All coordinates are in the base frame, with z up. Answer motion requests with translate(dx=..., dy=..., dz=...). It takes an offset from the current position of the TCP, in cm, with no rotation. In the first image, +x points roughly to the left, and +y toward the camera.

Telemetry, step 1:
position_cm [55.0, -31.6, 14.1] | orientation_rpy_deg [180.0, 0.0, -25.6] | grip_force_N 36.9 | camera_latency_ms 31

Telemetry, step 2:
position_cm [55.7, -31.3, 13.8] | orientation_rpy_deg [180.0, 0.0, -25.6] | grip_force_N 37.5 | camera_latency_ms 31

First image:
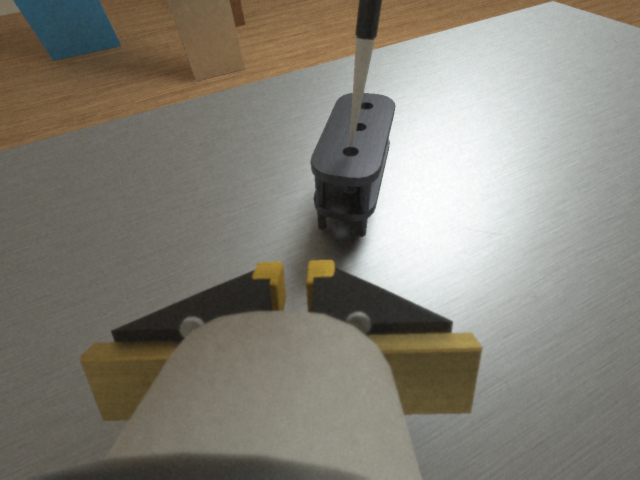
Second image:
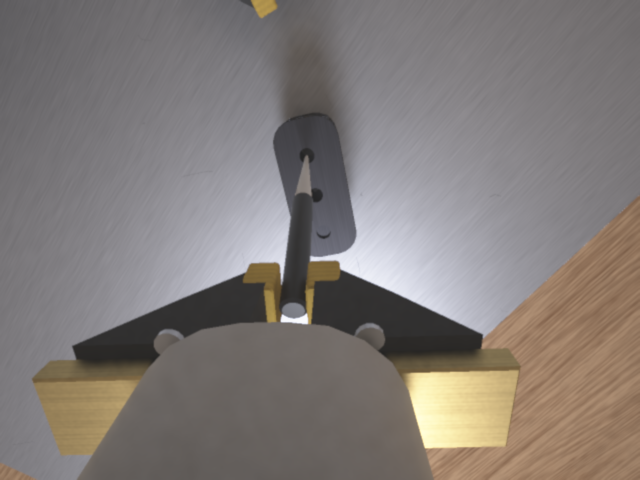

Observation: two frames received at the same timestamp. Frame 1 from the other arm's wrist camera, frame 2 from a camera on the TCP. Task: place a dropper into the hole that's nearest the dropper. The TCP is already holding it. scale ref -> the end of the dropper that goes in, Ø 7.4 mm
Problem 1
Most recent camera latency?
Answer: 31 ms
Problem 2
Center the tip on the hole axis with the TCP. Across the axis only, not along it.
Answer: translate(dx=0.0, dy=0.0, dz=0.0)
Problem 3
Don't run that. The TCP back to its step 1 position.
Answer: translate(dx=-0.7, dy=-0.3, dz=0.3)
